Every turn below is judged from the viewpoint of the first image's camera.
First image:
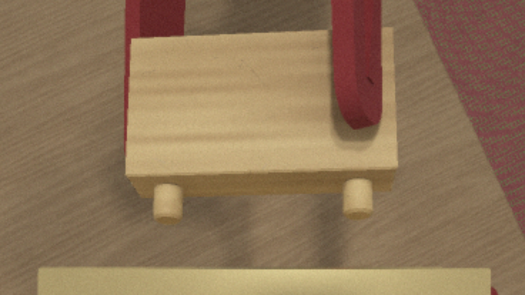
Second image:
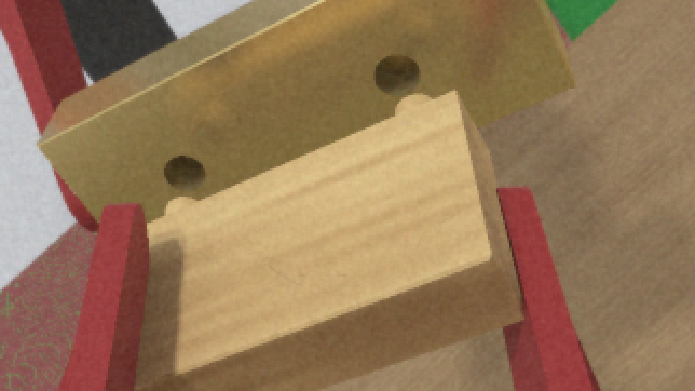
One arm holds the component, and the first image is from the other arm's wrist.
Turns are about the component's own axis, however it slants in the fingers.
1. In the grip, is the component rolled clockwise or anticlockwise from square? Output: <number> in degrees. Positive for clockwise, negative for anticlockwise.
26
